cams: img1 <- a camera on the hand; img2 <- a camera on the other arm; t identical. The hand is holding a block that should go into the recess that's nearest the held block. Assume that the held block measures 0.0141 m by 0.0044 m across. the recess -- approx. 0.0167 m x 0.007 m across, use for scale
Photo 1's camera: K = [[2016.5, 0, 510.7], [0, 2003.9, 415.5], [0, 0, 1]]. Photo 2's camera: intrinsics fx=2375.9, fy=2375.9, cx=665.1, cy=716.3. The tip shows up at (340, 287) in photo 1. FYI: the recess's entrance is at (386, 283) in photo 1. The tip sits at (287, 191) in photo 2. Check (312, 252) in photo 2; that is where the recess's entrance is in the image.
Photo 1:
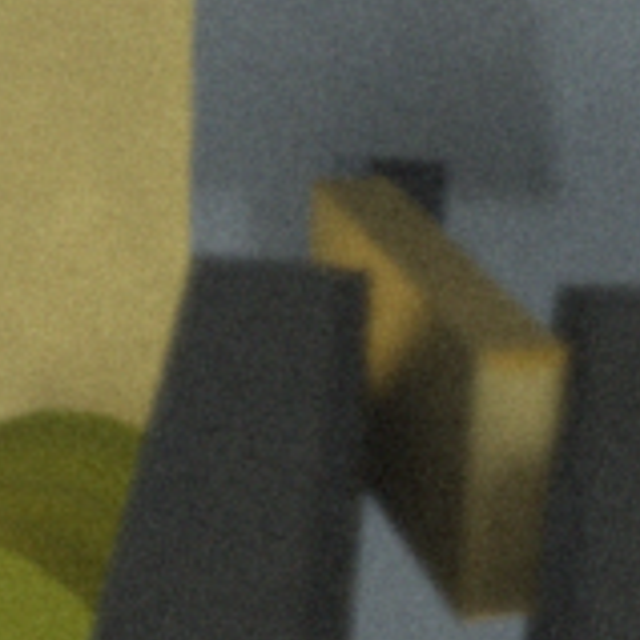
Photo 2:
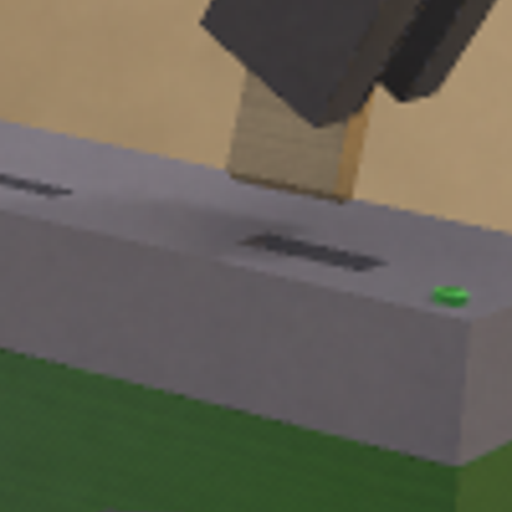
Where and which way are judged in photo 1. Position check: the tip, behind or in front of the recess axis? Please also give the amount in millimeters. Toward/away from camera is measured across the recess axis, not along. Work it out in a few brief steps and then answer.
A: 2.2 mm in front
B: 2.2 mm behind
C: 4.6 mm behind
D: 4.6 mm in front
Photo 1: tip at (340, 287), recess at (386, 283)
Photo 2: tip at (287, 191), recess at (312, 252)
Let g be the gap along the axis, d the offset away from photo 1's camera, and s the offset to the right in photo 1
s ≈ -2.8 mm
In photo 1 it looks 0.3 mm out along the axis: 0.35 g + 0.94 d + 0.03 s = 0.3
In photo 2 it looks 6.4 mm out along the axis: 0.97 g - 0.12 d + 0.2 s = 6.4
Solving: g = 6.9 mm, d = -2.2 mm
Answer: A
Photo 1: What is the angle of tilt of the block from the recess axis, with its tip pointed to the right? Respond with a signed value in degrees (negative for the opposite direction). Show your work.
Tip at (340, 287)
20 mm back along its center line: (451, 418)
If it were straight, that would be at (328, 424)
The difference has a component of 122.5 px to the right
At about 19.61 px/mm, that's 122.5 / 19.61 = 6.2 mm
Its tail end leans asin(6.2 / 20) = 18° that way, so its tip points to the left
Answer: -18
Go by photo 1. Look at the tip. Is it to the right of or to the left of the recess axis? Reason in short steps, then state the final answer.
Tip at (340, 287), recess at (386, 283)
Gap along the axis ≈ 6.9 mm
Pushed straight in, it lands at (343, 249)
Its miss has a component of 44.2 px to the left
Scale that way ≈ 15.87 px/mm
Offset = 44.2 / 15.87 = 2.8 mm
Answer: Left
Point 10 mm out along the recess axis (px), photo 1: (384, 342)
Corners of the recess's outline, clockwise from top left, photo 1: (336, 154), (450, 161), (432, 406), (325, 400)
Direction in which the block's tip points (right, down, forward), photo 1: [-0.36, -0.39, 0.85]
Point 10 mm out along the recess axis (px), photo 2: (318, 165)
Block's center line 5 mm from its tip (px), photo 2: (296, 147)
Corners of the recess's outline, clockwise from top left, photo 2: (234, 242), (267, 233), (391, 261), (360, 271)
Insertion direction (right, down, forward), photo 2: [-0.12, 0.91, 0.40]
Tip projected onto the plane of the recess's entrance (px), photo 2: (283, 252)
